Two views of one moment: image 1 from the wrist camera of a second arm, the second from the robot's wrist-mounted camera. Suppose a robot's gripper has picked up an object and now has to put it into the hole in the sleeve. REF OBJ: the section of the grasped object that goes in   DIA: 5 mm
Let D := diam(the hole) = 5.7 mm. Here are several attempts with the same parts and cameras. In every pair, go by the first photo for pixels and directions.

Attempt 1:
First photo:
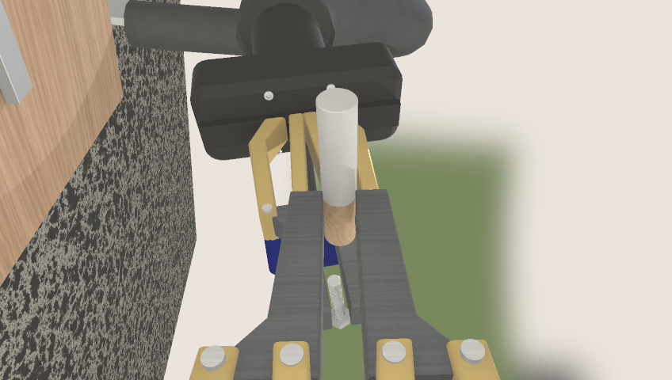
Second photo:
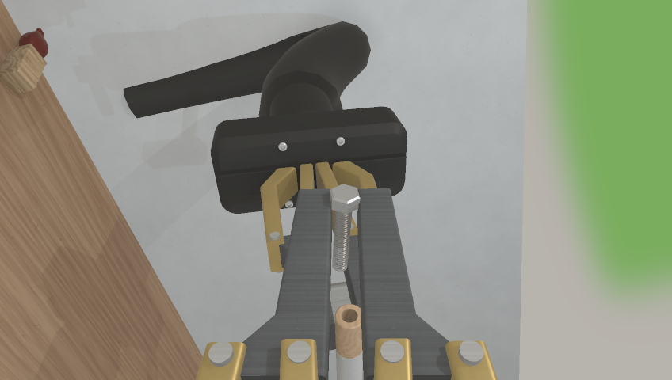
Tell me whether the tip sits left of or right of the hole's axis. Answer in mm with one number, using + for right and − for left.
-3

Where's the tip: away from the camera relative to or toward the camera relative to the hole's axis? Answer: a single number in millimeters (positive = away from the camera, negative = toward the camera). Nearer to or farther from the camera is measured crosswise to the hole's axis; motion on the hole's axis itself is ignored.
-4
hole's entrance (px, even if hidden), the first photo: [340, 234]
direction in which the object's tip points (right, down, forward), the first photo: [-0.08, -0.68, -0.73]

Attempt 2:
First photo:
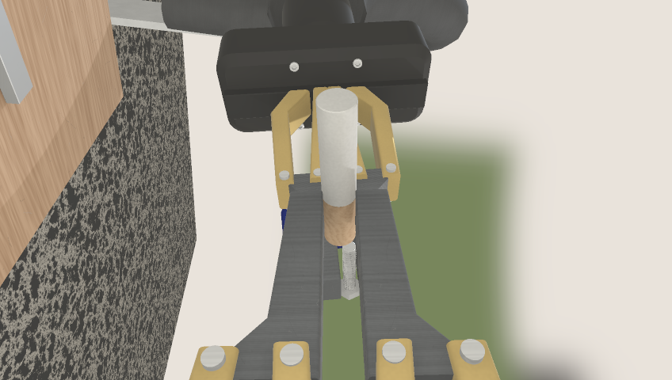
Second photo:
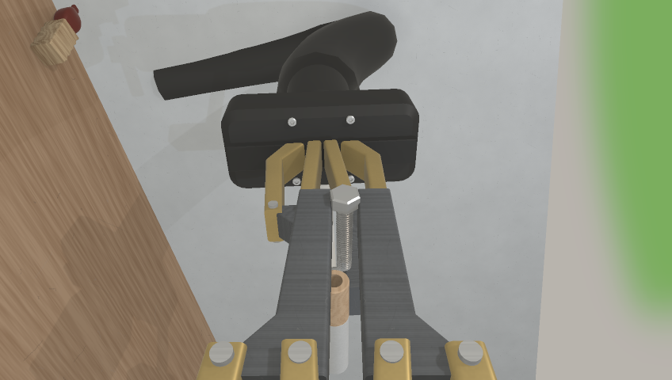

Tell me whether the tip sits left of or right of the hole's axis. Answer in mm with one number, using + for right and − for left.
3

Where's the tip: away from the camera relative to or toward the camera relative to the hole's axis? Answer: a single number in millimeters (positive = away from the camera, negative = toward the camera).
3
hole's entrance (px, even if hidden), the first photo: [340, 234]
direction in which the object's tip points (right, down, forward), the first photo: [-0.02, -0.68, -0.73]

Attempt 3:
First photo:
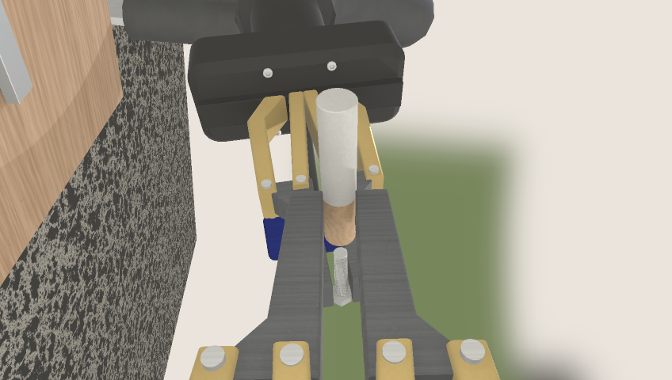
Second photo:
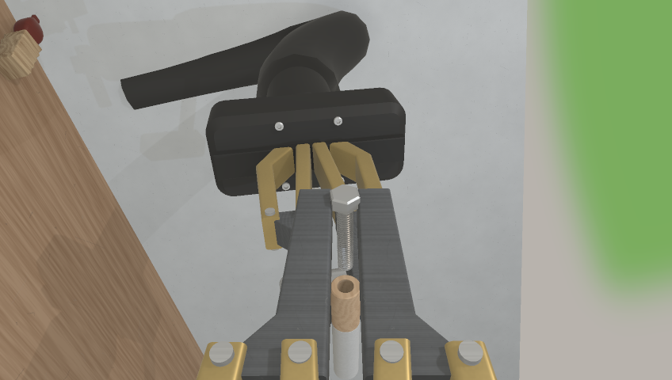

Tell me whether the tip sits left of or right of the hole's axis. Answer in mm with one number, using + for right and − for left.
0

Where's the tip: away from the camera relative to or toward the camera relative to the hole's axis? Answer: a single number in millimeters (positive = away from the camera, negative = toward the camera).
0
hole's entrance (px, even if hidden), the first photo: [340, 234]
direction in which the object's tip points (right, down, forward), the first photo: [-0.01, -0.68, -0.73]

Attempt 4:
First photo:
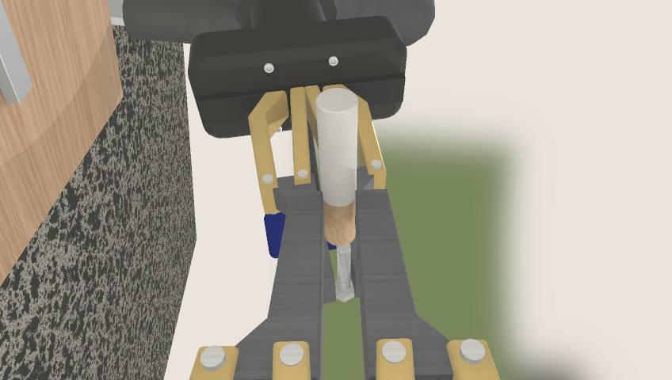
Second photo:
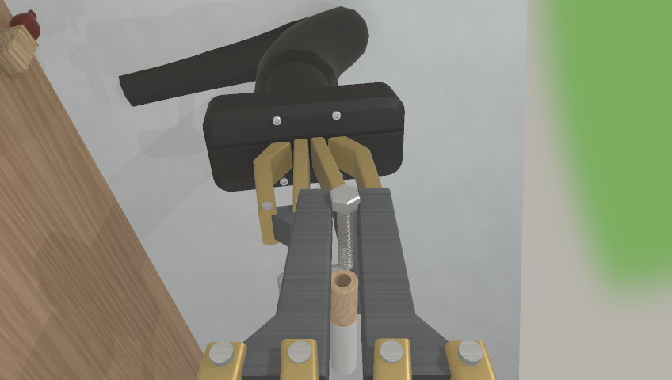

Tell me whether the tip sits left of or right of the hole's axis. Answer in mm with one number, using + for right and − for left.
1

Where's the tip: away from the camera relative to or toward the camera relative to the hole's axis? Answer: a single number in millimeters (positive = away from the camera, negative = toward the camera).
0
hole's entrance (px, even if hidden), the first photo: [340, 234]
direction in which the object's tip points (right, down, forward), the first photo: [0.00, -0.68, -0.73]
